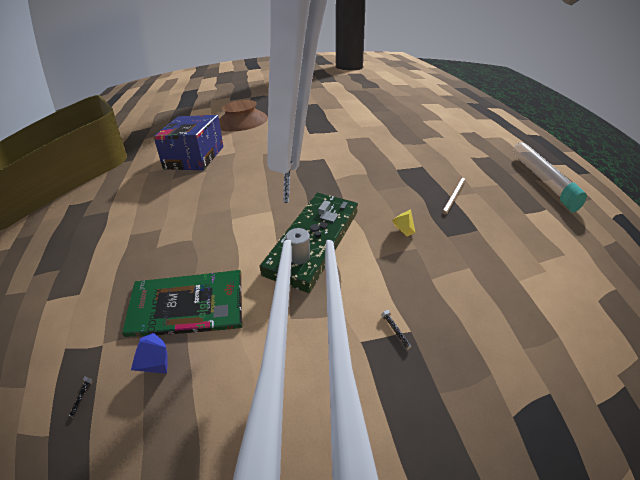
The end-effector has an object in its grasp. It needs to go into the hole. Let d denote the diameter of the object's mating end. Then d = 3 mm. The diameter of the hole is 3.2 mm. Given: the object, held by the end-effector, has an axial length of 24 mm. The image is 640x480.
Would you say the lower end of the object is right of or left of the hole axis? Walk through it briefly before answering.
Tip at (286, 201), hole at (297, 235)
Gap along the axis ≈ 20.0 mm
Pushed straight in, it lands at (288, 231)
Its miss has a component of 8.5 px left
Scale that way ≈ 1.86 px/mm
Offset = 8.5 / 1.86 = 4.6 mm
Answer: left
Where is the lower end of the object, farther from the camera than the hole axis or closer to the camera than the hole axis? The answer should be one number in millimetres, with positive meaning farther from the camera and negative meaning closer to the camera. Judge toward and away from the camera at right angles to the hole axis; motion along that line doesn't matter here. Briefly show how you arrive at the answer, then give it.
Tip at (286, 201), hole at (297, 235)
Gap along the axis ≈ 20.0 mm
Pushed straight in, it lands at (288, 231)
Its miss has a component of 4.4 px farther from the camera
Scale that way ≈ 1.23 px/mm
Offset = 4.4 / 1.23 = 3.6 mm
Answer: 3.6
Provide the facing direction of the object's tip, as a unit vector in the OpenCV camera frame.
[-0.09, 0.69, 0.72]
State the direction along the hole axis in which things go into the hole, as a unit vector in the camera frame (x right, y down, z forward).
[0.01, 0.74, 0.68]
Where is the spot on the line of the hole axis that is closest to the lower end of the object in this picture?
(295, 205)
